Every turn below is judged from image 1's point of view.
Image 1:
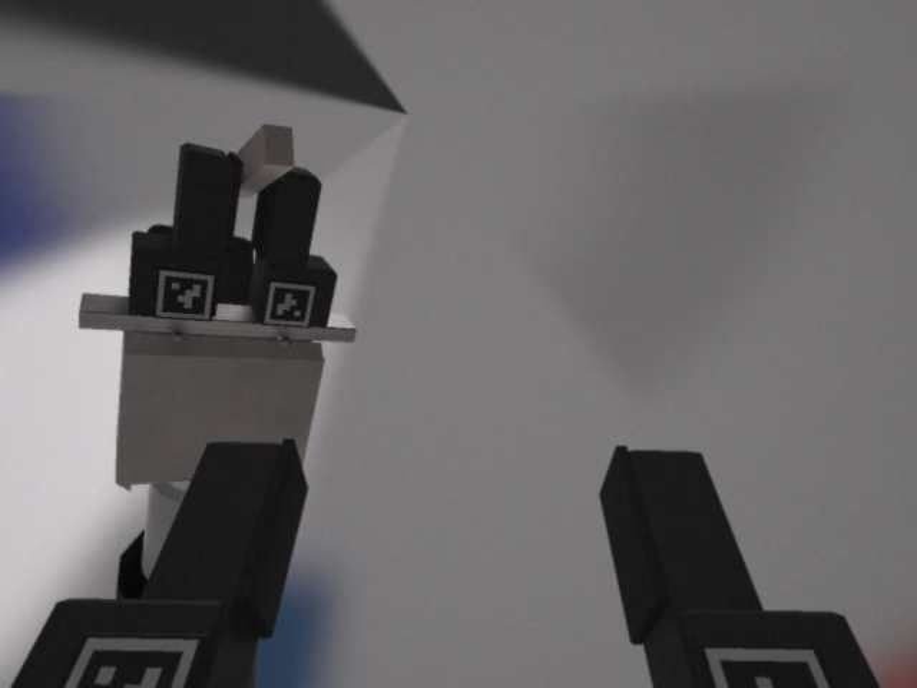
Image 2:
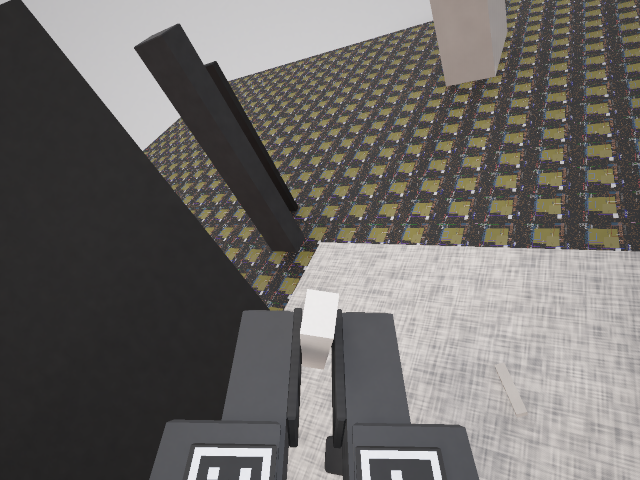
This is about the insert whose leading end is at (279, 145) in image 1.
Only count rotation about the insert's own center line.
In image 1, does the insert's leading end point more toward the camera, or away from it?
Toward
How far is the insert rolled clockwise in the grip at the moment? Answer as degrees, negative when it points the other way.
-7
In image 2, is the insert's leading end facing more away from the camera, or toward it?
Away
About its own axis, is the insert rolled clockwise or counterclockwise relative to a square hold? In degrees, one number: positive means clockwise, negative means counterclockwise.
-7
